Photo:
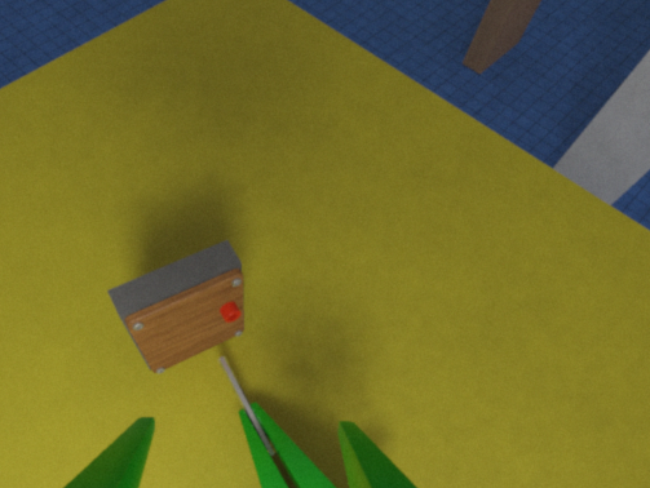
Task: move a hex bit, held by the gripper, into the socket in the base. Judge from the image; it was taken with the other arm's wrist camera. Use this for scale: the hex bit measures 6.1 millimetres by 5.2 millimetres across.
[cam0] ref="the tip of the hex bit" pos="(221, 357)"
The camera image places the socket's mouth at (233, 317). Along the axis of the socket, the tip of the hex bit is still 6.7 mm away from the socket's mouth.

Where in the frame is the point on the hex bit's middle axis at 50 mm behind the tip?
(254, 420)
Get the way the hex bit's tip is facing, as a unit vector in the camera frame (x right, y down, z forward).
[-0.47, -0.84, 0.26]
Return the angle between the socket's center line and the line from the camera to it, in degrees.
66°
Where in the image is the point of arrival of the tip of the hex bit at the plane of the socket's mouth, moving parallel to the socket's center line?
(217, 350)
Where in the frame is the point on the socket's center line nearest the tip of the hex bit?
(238, 325)
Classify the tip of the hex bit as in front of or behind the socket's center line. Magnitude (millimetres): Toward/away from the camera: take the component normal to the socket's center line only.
Behind, 36.4 mm
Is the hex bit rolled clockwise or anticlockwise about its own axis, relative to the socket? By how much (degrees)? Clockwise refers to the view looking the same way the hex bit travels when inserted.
Unclear from this view: probably between 51° clockwise and 19° anticlockwise. A closer look or another angle would help.
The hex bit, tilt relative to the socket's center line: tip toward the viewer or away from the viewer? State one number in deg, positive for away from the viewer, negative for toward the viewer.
-5
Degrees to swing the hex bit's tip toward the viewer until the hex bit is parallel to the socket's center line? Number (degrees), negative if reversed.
-5
